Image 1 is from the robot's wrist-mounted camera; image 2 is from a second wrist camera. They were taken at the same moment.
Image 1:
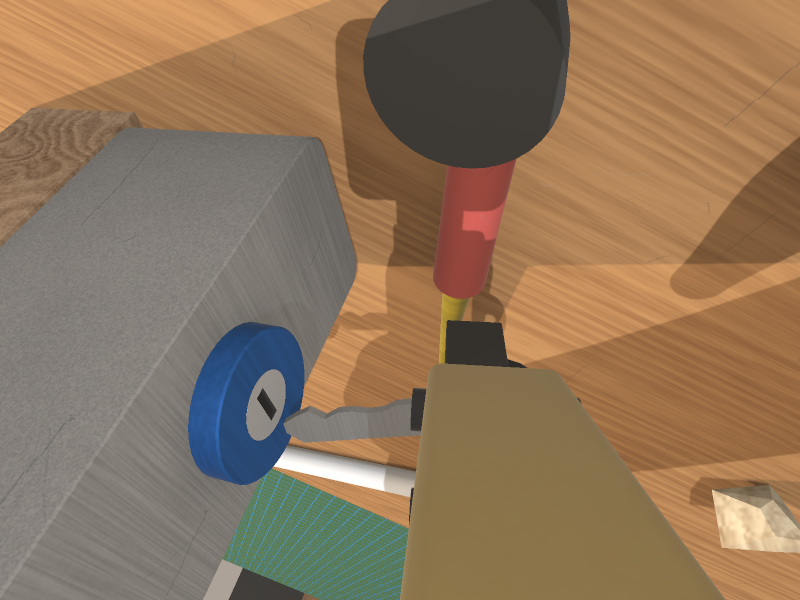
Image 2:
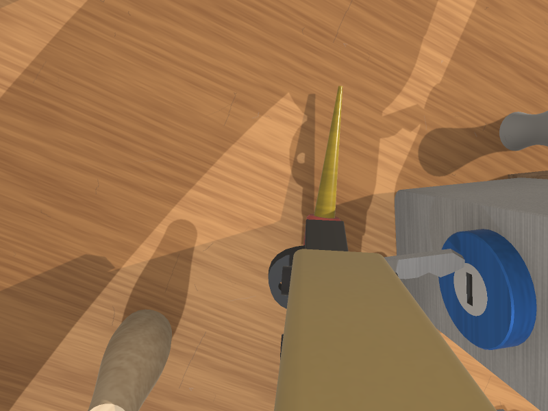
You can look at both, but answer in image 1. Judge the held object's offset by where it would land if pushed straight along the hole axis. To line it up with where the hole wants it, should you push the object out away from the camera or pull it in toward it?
Pull in

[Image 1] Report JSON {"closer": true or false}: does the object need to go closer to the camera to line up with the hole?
{"closer": true}

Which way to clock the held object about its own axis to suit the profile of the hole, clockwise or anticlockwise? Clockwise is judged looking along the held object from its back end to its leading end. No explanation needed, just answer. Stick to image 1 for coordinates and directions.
anticlockwise

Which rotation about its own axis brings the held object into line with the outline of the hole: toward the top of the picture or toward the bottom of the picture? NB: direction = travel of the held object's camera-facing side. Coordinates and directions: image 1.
down
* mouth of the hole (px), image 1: (267, 404)
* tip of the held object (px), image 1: (286, 425)
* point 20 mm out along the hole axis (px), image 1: (361, 425)
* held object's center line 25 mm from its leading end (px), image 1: (404, 417)
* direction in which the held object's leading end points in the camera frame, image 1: [-0.97, 0.11, 0.21]
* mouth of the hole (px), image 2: (469, 289)
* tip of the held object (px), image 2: (463, 261)
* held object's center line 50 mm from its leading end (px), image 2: (278, 283)
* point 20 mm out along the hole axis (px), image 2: (398, 298)
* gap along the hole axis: 1.6 mm
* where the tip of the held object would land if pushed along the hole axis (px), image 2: (468, 260)
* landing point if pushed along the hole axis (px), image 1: (279, 423)

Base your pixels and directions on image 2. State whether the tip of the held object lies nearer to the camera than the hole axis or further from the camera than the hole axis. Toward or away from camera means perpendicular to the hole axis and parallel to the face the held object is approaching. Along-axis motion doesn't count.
nearer

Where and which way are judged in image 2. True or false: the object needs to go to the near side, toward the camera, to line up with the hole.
False
